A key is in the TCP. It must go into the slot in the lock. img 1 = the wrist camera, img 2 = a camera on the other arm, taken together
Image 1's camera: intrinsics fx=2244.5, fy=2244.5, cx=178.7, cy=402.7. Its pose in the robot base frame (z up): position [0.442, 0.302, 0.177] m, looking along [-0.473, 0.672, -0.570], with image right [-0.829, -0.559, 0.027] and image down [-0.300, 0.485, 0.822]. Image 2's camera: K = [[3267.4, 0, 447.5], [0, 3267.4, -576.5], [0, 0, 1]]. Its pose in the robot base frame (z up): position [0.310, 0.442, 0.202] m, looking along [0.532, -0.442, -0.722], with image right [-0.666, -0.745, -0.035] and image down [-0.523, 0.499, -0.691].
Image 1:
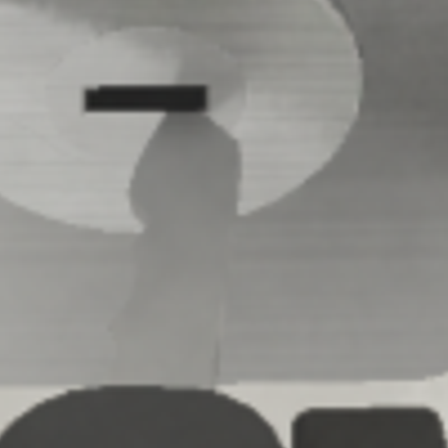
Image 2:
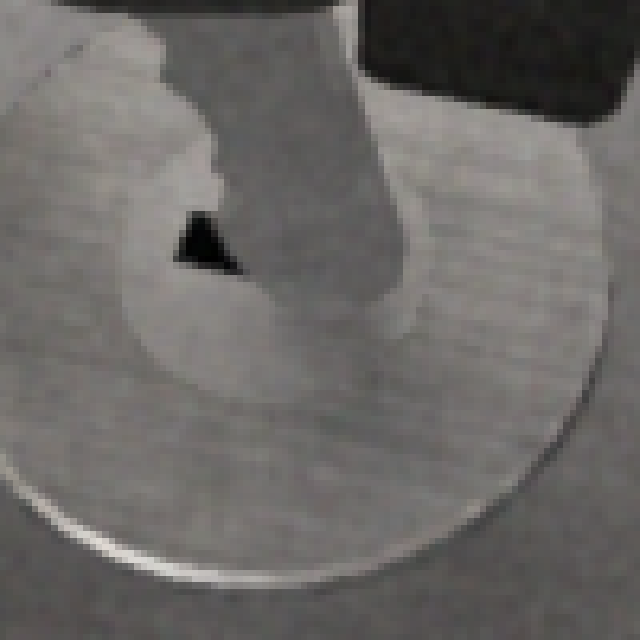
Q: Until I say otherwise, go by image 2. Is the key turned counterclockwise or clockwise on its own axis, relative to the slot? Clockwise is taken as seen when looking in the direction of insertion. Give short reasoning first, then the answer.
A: Across its leading end, its midline runs from [296, 294] to [351, 296]
Matched to the slot, that would run from [297, 291] to [350, 299]
So it's rolled about 8° counterclockwise
So: Counterclockwise
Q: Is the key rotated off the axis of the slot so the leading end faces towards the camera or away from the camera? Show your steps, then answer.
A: Leading end at [324, 295]
20 mm back along its center line: [231, 43]
If it were straight, that would be at [293, 50]
The difference has a component of 18.8 px away from the camera
At about 20.86 px/mm, that's 18.8 / 20.86 = 0.9 mm
Its tail end leans asin(0.9 / 20) = 3° that way, so its leading end points towards the camera
So: Towards
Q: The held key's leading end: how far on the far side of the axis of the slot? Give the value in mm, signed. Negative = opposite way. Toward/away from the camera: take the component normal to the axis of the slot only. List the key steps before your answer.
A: Image 2: leading end at [324, 295], slot at [274, 256]
Image 1: leading end at [186, 121], slot at [145, 98]
Let g be the gap along the axis, d the offset away from image 2's camera, and s the offset to the right in image 2
s ≈ 2.0 mm
In image 2 it looks -2.1 mm out along the axis: 0.5 g + 0.87 d - 0.01 s = -2.1
In image 1 it looks 1.7 mm out along the axis: 0.74 g - 0.62 d - 0.26 s = 1.7
Solving: g = 0.7 mm, d = -2.8 mm
So: -2.8
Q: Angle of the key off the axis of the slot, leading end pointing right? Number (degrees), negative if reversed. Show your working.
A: Leading end at [324, 295]
20 mm back along its center line: [231, 43]
If it were straight, that would be at [293, 50]
The difference has a component of 60.8 px left
At about 24.65 px/mm, that's 60.8 / 24.65 = 2.5 mm
Its tail end leans asin(2.5 / 20) = 7° that way, so its leading end points right
So: 7
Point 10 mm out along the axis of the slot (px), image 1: [148, 206]
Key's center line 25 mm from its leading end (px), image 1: [147, 408]
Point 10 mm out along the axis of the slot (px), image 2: [257, 139]
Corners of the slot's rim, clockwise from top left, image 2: [191, 209], [376, 250], [359, 304], [172, 262]
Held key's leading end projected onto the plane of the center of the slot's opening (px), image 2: [325, 303]
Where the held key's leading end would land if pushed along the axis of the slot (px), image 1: [186, 114]
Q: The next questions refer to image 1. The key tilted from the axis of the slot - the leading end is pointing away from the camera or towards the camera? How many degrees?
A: 0°
